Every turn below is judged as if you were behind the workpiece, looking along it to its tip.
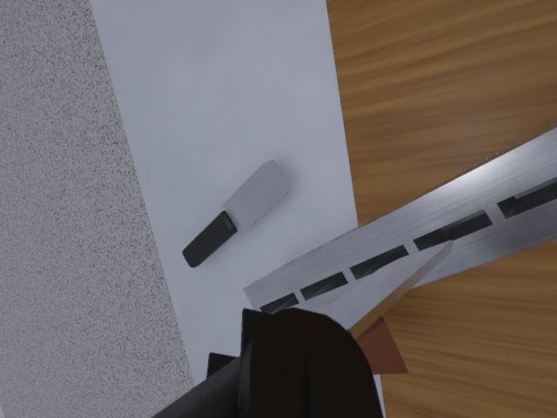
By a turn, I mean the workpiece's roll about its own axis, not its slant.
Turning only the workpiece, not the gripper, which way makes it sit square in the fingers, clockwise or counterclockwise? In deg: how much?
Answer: Counterclockwise, 18 degrees

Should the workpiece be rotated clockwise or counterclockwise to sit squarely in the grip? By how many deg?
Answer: Counterclockwise, 18 degrees
